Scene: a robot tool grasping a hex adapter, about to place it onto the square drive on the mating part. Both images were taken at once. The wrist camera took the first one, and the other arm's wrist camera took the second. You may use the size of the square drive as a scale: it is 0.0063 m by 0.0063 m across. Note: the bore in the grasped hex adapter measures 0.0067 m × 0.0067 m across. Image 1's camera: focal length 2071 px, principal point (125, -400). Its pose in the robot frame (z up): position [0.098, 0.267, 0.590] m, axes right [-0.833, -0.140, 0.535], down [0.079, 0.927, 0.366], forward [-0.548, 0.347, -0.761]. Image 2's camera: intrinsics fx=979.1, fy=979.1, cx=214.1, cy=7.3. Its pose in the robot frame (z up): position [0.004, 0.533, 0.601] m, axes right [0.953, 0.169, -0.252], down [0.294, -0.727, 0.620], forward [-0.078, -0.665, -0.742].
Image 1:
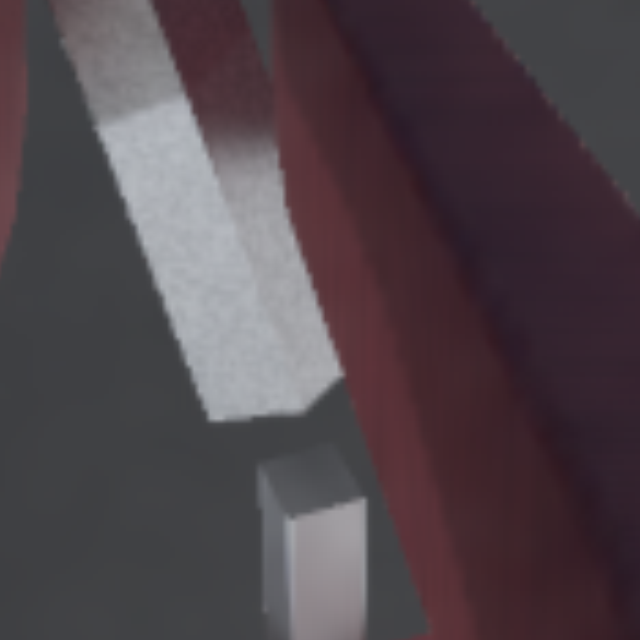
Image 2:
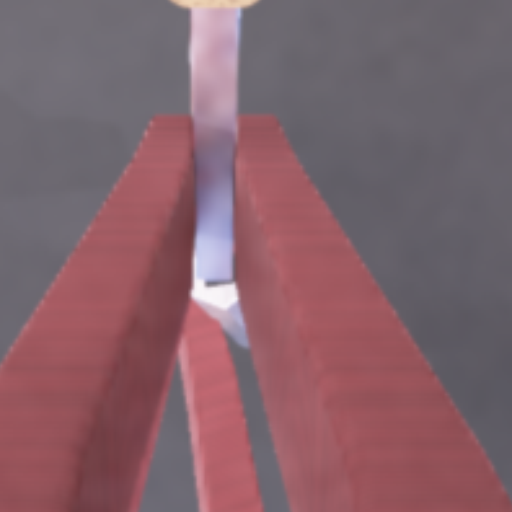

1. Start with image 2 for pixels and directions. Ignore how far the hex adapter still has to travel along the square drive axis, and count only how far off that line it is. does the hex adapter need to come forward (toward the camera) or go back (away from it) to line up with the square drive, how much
forward, 4 mm

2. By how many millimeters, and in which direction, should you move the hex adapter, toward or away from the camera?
4 mm toward the camera

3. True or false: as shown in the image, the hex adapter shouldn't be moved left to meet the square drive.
False

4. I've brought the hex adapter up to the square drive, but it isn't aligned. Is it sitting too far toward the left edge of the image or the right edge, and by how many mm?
The right edge, 1 mm

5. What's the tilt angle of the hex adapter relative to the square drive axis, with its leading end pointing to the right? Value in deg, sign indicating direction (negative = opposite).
-14

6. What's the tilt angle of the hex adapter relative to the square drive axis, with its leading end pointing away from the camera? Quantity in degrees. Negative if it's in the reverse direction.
-12

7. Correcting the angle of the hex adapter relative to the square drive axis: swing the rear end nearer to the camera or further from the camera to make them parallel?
nearer

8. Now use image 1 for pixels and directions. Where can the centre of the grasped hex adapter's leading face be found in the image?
(277, 363)

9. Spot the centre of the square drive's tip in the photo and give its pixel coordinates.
(311, 480)

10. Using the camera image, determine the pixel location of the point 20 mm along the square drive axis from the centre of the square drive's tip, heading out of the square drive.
(307, 266)

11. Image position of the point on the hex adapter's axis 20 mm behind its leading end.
(194, 140)

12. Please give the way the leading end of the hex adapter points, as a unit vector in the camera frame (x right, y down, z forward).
[0.33, 0.92, 0.20]

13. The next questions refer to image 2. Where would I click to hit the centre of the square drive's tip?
(214, 264)

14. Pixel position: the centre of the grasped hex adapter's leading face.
(220, 267)

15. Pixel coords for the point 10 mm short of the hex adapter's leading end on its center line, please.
(232, 282)

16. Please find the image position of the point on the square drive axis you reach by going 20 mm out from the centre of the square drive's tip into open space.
(214, 315)

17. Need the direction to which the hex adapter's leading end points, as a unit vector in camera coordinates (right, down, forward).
[-0.24, -0.50, -0.83]

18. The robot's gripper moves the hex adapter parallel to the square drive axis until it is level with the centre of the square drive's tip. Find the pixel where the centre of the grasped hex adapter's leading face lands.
(220, 244)

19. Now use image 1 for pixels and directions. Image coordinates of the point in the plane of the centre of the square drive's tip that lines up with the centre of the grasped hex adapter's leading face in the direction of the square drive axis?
(279, 450)

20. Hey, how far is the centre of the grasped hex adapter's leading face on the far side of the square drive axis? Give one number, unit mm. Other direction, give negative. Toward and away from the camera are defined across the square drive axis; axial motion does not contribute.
3

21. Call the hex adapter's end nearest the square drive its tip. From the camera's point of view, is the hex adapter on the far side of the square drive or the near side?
The far side

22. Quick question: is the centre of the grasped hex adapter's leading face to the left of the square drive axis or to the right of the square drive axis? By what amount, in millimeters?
left, 2 mm

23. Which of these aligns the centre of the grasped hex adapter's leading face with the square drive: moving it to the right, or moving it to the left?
right
